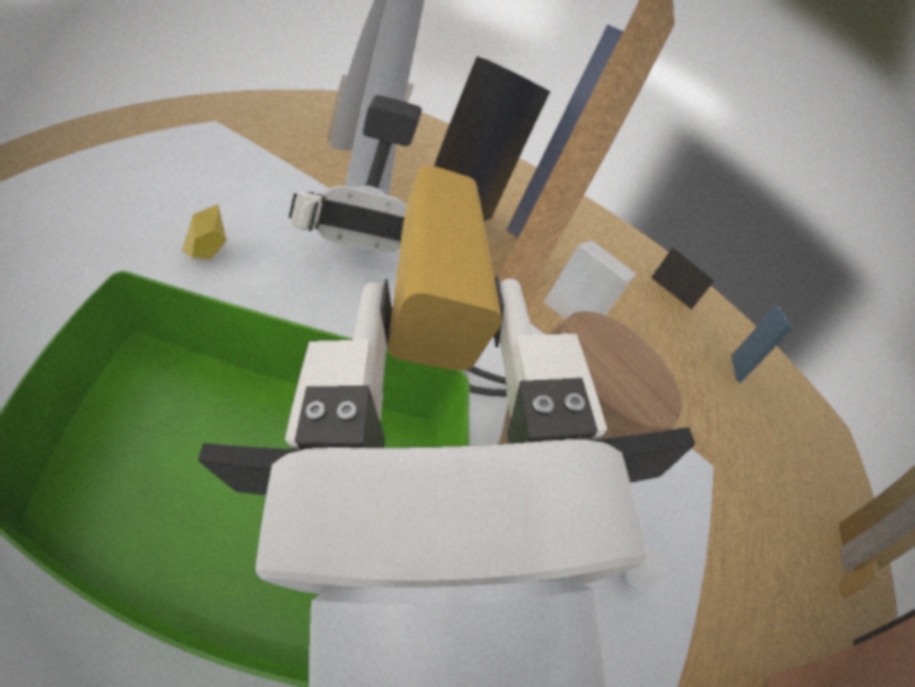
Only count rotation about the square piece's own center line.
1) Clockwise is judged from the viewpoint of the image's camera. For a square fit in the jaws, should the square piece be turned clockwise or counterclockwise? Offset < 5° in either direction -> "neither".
Counterclockwise
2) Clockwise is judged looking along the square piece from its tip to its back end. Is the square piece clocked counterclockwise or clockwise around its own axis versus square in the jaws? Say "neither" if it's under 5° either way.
Counterclockwise
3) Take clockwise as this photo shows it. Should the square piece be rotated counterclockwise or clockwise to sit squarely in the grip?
Counterclockwise
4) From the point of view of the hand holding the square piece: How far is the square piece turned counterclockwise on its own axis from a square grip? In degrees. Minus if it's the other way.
-20
